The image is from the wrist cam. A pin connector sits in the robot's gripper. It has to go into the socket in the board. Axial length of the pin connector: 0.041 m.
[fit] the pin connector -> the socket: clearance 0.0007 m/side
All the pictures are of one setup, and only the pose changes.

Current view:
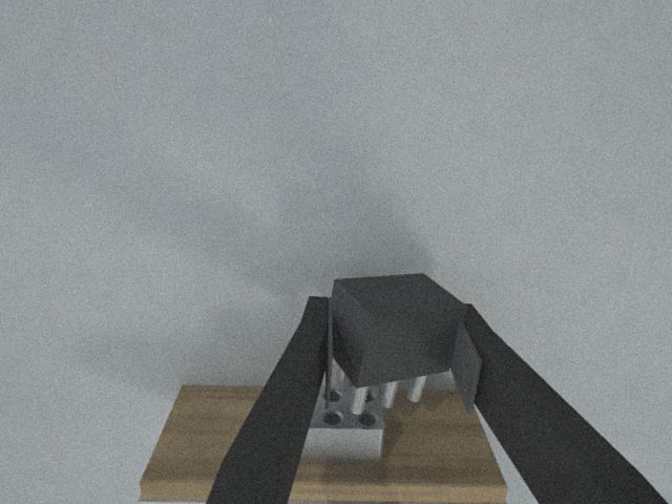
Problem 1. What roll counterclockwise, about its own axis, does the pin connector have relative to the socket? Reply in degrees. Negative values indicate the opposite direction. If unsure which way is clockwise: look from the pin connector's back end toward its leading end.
25.3
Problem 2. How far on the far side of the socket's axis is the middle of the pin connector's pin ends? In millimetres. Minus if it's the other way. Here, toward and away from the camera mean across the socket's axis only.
5.6
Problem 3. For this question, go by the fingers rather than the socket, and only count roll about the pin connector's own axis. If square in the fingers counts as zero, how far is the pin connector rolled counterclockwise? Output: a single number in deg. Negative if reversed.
25.3
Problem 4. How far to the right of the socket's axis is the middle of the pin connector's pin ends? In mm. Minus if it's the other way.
15.7
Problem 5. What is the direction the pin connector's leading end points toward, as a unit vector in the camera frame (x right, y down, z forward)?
[-0.16, 0.92, 0.37]

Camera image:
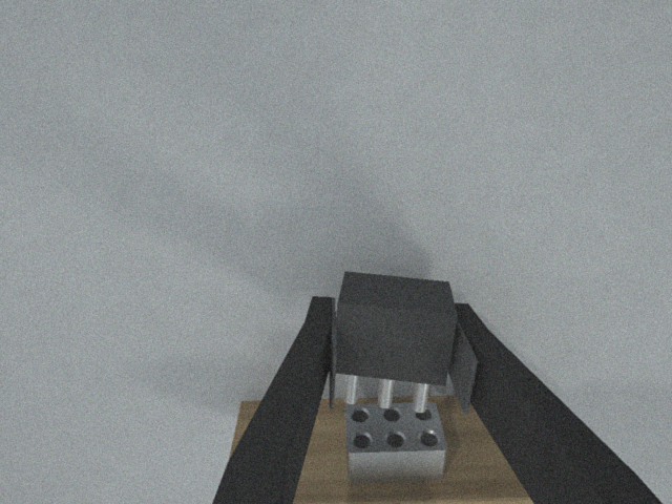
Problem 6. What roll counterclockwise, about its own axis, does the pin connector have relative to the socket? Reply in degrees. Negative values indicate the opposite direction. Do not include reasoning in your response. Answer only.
-7.2
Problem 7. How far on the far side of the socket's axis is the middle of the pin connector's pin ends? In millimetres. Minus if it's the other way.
2.7
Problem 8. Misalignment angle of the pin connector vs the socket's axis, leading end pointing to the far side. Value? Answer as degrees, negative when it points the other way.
-6.2
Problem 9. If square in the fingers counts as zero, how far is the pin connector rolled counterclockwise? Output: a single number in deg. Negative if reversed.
-7.2
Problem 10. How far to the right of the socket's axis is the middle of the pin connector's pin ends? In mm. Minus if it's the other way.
-3.6
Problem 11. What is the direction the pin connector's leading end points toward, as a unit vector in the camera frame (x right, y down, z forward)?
[-0.06, 0.93, 0.37]

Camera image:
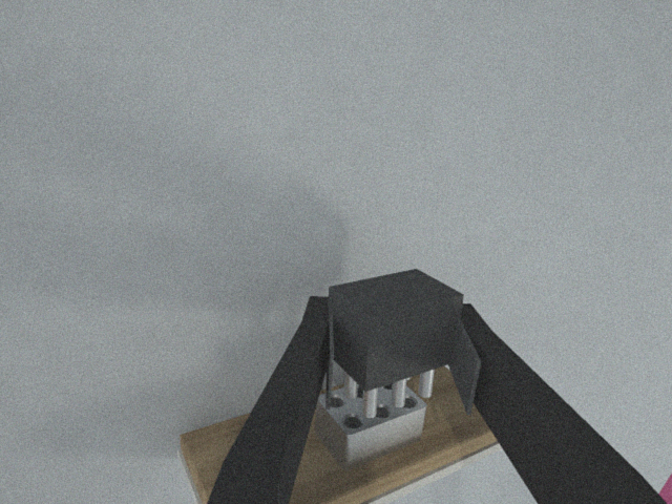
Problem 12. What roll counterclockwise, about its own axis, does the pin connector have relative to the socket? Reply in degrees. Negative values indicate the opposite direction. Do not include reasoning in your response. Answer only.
-0.9
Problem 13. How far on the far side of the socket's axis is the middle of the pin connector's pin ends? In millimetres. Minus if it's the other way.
-2.3
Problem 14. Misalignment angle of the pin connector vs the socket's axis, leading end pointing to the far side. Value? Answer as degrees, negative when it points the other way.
-1.2
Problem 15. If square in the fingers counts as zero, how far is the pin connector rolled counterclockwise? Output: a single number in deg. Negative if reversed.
28.5
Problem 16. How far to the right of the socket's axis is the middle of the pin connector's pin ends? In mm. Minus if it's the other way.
5.5
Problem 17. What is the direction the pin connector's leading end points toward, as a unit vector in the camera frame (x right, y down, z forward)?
[-0.03, 0.94, 0.35]

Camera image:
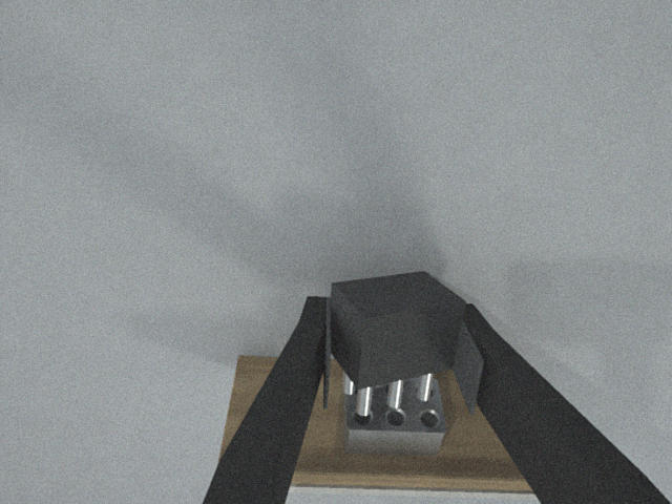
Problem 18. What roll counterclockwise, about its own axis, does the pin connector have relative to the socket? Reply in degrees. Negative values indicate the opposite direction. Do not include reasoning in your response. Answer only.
22.4
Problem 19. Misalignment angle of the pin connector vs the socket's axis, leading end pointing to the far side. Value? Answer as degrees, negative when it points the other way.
-16.9
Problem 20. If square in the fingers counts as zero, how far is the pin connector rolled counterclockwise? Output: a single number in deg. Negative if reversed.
22.4
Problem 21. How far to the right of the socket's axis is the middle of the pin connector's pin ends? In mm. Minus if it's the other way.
-3.9
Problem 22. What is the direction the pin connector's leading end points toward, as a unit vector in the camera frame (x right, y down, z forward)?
[-0.06, 0.93, 0.37]

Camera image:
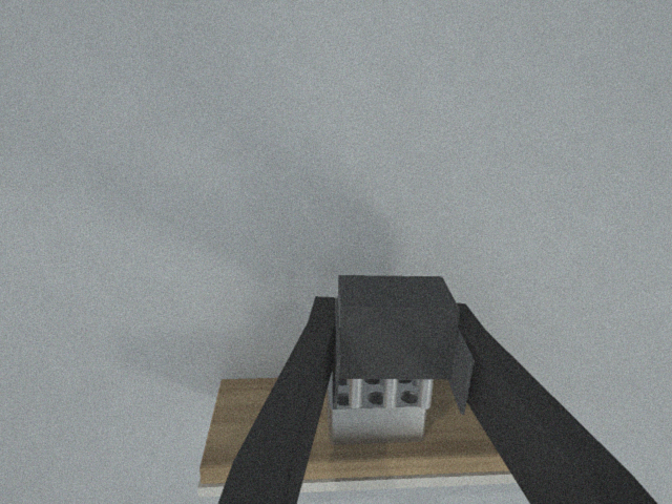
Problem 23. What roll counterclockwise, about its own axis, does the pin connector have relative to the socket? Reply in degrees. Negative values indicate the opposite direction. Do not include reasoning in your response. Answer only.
-2.9
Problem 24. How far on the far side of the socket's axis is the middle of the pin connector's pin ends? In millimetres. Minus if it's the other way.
-6.8
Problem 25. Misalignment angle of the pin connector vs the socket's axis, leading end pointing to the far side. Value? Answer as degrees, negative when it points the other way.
0.0
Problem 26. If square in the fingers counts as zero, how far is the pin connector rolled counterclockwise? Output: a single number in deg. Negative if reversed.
0.0
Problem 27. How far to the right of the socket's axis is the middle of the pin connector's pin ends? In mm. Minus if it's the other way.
4.7
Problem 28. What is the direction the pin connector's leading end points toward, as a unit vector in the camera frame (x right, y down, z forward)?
[-0.02, 0.94, 0.35]

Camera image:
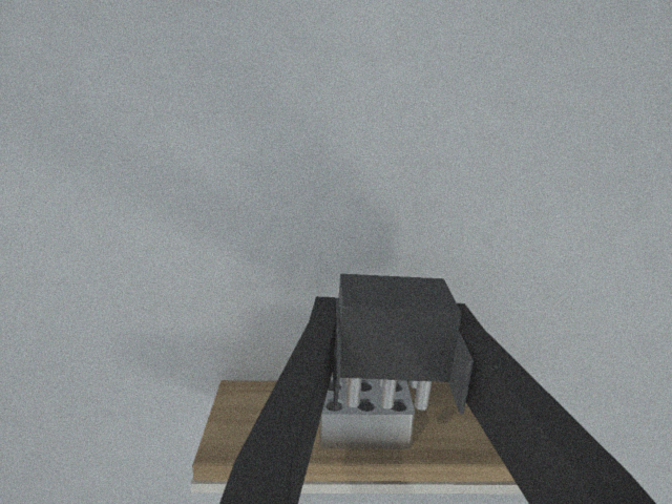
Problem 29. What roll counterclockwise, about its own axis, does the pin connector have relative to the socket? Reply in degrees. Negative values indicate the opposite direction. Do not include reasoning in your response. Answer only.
0.0
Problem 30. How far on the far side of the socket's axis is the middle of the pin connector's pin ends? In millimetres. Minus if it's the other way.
-9.7
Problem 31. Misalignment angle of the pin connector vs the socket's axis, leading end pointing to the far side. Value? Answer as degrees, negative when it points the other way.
1.0
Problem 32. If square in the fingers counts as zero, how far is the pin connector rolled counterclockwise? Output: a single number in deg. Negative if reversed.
0.0
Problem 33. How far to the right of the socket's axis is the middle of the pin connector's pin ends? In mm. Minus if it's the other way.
7.3
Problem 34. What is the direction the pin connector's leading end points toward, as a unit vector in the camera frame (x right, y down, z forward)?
[-0.06, 0.93, 0.37]

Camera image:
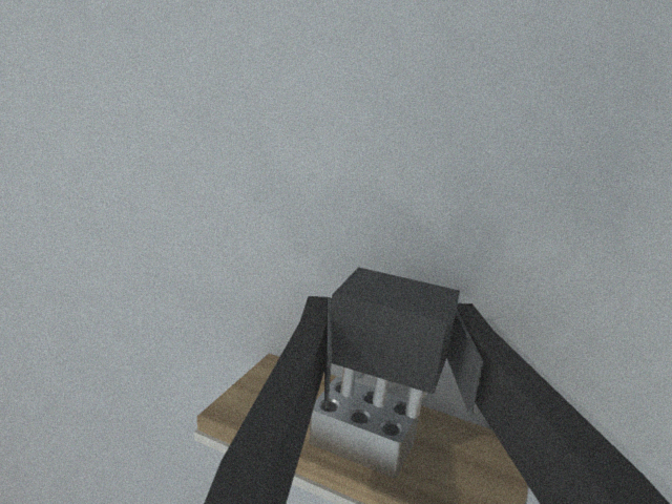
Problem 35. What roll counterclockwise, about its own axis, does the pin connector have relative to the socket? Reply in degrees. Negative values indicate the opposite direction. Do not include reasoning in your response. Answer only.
3.8
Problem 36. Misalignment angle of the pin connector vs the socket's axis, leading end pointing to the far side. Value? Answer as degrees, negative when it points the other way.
0.2
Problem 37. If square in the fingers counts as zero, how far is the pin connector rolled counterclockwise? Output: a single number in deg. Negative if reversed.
-23.0
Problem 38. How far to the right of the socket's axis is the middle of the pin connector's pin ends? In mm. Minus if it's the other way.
5.9
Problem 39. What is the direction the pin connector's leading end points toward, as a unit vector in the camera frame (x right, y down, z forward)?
[-0.08, 0.92, 0.38]

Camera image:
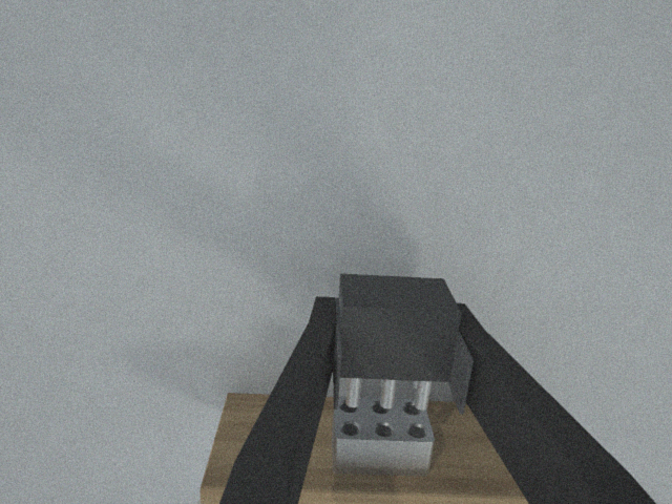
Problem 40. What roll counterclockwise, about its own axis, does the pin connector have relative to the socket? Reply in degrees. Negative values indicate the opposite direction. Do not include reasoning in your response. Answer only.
0.0
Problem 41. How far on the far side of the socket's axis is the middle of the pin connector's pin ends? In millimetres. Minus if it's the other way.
0.0
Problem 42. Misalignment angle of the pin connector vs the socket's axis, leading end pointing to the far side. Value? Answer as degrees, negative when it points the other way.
0.0
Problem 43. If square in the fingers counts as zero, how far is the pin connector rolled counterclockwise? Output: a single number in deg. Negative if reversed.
0.0
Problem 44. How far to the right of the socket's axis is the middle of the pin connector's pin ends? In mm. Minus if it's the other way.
0.0
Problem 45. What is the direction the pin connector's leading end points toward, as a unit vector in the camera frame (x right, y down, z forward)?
[-0.06, 0.93, 0.37]
